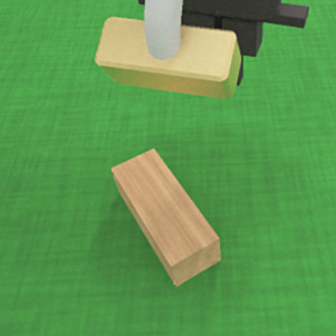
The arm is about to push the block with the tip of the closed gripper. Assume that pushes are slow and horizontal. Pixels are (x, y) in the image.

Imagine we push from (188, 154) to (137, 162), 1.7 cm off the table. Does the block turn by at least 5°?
Yes

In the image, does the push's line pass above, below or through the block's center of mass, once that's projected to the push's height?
Above it

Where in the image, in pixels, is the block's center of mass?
(164, 213)
